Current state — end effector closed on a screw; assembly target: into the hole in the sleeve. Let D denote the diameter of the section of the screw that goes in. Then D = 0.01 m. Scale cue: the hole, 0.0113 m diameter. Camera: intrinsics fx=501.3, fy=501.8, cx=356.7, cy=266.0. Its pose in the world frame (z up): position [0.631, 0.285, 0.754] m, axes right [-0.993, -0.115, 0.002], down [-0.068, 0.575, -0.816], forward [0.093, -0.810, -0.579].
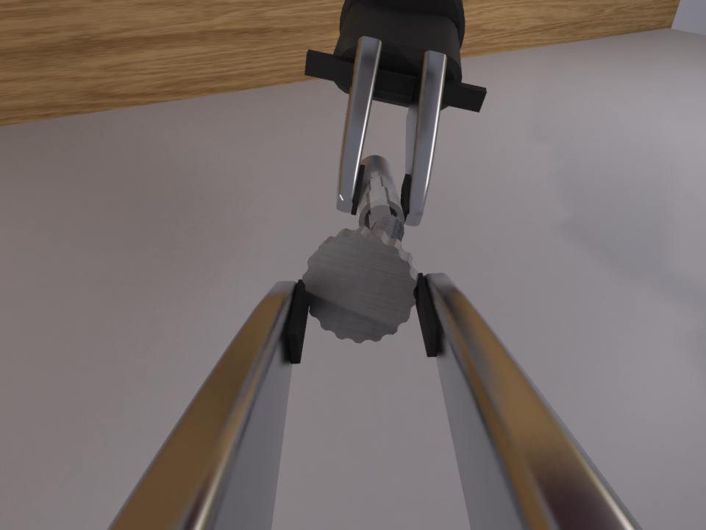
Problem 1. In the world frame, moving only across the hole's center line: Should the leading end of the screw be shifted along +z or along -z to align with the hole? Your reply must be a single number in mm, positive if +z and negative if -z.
0
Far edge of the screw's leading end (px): (390, 245)

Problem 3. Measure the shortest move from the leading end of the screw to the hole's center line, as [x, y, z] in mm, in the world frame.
[1.9, 0.2, 0.2]

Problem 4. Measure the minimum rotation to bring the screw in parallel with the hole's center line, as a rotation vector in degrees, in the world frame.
[-8, -3, 10]
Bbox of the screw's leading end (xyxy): [373, 215, 404, 245]
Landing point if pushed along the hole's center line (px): (387, 222)
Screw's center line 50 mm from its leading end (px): (363, 279)
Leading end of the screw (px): (388, 230)
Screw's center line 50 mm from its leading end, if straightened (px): (403, 310)

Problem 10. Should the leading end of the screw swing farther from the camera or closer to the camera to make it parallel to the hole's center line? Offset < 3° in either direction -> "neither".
Closer

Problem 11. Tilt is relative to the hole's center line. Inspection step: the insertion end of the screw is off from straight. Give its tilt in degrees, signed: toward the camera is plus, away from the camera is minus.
-10°
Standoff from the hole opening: 7 mm

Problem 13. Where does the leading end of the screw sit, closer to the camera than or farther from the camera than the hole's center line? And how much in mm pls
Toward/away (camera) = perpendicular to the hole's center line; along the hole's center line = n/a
Farther, 1 mm
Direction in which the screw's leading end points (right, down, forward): [0.17, -0.28, 0.94]
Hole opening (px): (381, 221)
